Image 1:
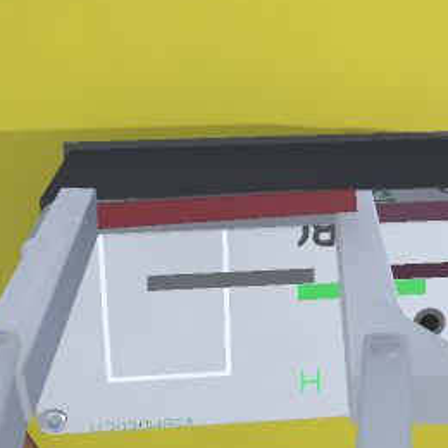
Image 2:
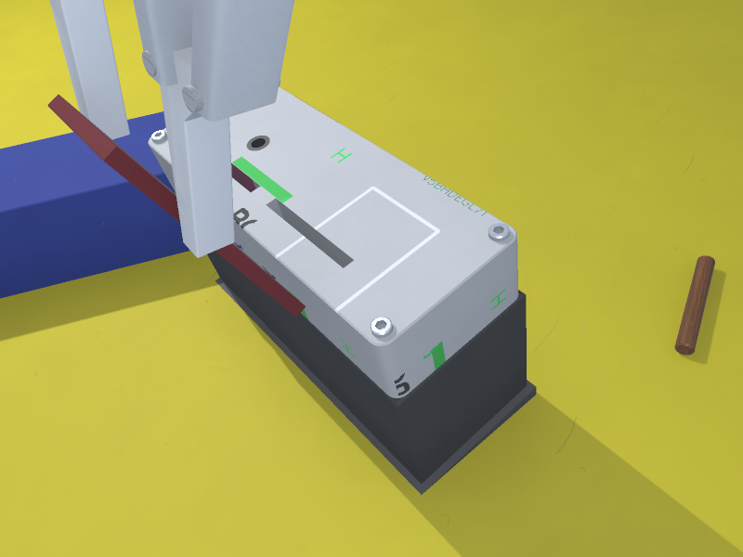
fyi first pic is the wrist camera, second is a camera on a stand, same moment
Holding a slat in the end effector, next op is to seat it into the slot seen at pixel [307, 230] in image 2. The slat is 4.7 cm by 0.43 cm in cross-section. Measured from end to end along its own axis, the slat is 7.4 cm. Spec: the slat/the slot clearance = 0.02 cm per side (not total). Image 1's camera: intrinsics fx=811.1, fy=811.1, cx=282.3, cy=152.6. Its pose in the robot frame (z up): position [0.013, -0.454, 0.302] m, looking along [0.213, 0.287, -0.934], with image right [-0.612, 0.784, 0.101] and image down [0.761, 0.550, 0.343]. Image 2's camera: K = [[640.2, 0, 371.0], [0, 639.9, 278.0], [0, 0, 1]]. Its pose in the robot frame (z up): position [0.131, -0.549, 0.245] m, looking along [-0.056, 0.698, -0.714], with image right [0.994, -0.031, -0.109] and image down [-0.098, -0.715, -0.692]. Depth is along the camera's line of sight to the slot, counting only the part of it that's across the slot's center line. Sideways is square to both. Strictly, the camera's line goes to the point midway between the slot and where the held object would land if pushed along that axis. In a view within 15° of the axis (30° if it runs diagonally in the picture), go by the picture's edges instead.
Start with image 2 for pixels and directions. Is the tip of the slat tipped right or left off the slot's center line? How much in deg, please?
18° right

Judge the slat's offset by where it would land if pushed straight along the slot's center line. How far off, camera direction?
18.2 mm too close to the camera.

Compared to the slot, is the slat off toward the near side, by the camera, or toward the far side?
Toward the near side, 18.2 mm.

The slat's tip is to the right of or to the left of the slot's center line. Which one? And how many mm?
19.6 mm left

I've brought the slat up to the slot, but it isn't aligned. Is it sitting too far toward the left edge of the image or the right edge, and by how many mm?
The left edge, 19.6 mm

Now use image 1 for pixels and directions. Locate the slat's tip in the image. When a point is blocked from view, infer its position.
(189, 204)

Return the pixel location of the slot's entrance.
(231, 279)

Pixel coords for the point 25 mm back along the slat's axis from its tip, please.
(199, 205)

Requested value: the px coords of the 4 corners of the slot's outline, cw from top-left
(146, 275), (314, 268), (314, 283), (147, 291)

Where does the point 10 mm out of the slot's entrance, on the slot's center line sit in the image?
(232, 294)

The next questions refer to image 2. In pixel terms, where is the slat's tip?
(263, 278)

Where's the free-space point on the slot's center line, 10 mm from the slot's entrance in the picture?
(299, 210)

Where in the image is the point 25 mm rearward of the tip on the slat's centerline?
(213, 236)

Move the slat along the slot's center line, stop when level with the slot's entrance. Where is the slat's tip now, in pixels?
(268, 287)

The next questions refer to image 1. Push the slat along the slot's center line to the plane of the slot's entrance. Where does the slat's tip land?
(189, 198)

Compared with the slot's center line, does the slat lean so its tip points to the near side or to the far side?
Far side

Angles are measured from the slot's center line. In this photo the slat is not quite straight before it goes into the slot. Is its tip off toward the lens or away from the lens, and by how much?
Away from the lens, 17°
